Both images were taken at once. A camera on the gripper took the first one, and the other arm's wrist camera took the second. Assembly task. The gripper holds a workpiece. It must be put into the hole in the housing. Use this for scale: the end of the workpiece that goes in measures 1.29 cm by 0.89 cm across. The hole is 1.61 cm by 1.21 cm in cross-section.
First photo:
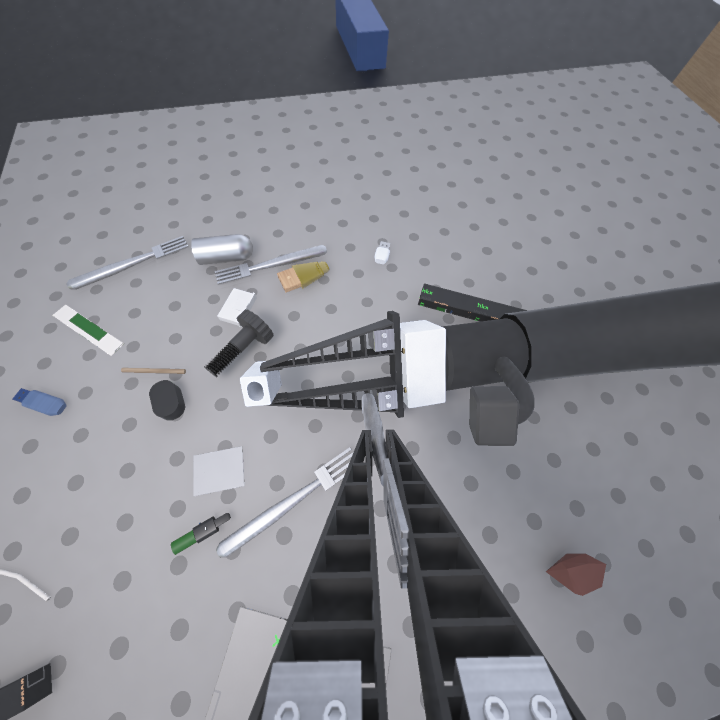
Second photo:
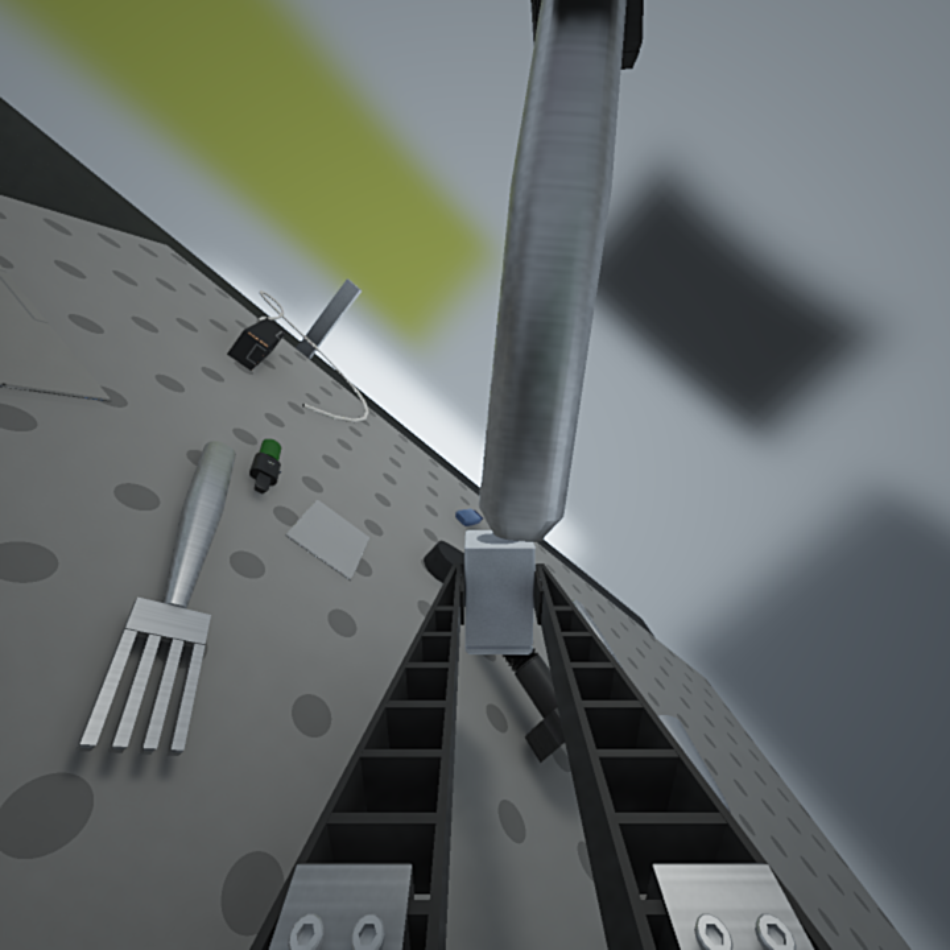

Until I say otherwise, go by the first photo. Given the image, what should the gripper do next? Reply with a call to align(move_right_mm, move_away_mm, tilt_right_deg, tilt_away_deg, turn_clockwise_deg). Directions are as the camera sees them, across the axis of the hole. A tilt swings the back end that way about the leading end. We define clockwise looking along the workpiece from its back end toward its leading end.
align(-77.7, 32.6, 0, 6, -4)
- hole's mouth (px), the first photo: (255, 391)
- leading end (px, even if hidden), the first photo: (367, 400)
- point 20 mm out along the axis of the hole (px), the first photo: (247, 402)
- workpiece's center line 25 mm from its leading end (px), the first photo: (370, 414)
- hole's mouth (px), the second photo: (498, 538)
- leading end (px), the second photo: (517, 534)
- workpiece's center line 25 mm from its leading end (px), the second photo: (538, 365)
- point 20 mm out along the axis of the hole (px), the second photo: (499, 484)
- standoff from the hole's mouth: 28.6 mm
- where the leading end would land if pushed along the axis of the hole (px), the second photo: (514, 702)
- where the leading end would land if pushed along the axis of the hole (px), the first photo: (365, 384)

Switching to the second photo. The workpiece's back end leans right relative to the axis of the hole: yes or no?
yes

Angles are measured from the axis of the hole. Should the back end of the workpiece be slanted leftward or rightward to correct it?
It should be slanted leftward.
